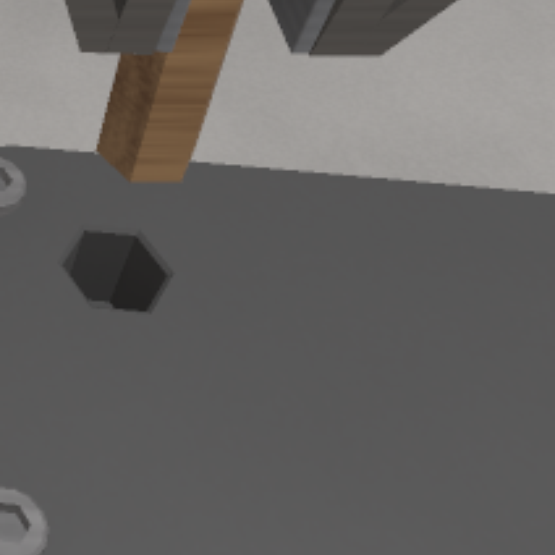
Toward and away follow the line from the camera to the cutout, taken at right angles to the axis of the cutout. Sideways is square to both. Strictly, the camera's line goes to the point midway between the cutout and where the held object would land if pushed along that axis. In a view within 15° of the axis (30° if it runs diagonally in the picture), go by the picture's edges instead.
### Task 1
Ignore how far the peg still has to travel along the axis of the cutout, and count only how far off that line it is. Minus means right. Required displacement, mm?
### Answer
-1.1 mm

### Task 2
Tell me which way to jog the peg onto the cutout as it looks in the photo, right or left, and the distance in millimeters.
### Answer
Right, 1.1 millimeters

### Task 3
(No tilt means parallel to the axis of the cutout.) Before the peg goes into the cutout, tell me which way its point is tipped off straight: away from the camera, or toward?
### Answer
Toward

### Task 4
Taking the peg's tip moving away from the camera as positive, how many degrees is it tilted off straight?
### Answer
-4°

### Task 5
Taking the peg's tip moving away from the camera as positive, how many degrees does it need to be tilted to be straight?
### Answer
4°

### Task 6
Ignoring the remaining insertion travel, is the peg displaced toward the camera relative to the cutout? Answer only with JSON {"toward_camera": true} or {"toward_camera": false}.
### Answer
{"toward_camera": false}

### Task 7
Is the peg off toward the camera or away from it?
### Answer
away

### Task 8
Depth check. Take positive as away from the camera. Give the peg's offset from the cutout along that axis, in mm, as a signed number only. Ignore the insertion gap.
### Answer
+2.9

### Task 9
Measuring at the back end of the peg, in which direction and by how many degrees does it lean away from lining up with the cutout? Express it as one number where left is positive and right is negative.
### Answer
+3°

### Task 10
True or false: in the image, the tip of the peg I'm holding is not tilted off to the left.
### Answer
True

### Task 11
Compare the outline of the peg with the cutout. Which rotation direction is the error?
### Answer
Counterclockwise

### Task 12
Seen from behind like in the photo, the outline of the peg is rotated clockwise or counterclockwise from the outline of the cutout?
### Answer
counterclockwise
